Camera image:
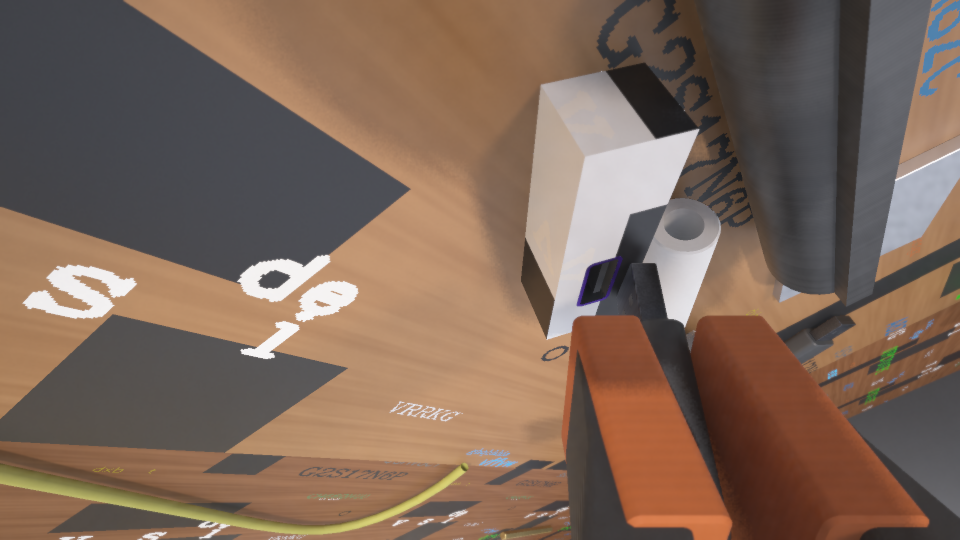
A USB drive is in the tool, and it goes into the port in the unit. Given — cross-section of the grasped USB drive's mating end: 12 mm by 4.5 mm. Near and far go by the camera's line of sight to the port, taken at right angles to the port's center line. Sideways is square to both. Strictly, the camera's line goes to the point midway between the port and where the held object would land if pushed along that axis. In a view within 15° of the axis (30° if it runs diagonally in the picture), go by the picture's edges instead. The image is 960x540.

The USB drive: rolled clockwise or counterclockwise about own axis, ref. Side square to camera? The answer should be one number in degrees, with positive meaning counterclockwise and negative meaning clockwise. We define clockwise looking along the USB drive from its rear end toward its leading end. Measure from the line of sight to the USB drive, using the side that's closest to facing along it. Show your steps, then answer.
Across its leading end, its midline runs from (622, 280) to (647, 280)
Square to the camera, that would run from (622, 282) to (647, 278)
So it's rolled about 19° clockwise
Final answer: -19
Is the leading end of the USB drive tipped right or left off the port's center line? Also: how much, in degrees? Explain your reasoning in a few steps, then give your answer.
Leading end at (635, 280)
10 mm back along its center line: (644, 330)
If it were straight, that would be at (662, 326)
The difference has a component of 17.3 px left
At about 6.0 px/mm, that's 17.3 / 6.0 = 2.9 mm
Its rear end leans asin(2.9 / 10) = 17° that way, so its leading end points right
Final answer: Right, 17°
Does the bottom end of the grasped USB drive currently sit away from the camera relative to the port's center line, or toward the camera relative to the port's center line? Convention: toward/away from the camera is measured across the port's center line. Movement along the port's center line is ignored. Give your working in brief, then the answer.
Leading end at (635, 280), port at (598, 282)
Gap along the axis ≈ 0.9 mm
Pushed straight in, it lands at (632, 276)
Its miss has a component of 10.2 px away from the camera
Scale that way ≈ 2.41 px/mm
Offset = 10.2 / 2.41 = 4.2 mm
Final answer: Away
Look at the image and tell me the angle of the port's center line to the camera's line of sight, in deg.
64°
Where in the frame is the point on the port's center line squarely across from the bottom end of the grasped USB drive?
(600, 287)
